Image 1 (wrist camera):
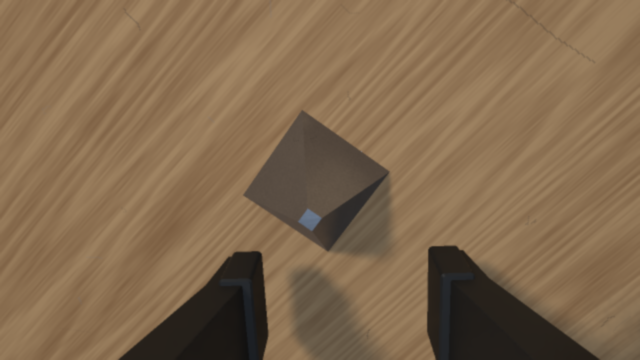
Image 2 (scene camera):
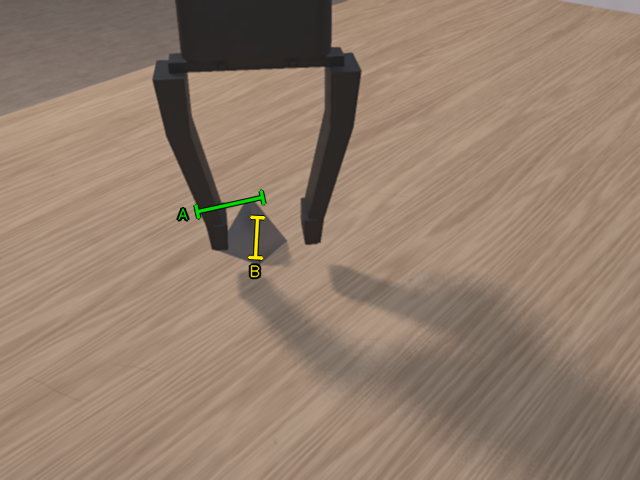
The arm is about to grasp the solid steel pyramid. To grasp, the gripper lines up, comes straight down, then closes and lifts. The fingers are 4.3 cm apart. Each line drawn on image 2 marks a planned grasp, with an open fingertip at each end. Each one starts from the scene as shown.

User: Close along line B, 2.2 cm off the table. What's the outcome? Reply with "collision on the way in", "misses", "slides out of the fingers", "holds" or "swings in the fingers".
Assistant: collision on the way in

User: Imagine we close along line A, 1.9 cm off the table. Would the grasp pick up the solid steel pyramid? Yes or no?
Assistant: No

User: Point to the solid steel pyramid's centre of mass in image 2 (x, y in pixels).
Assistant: (251, 233)
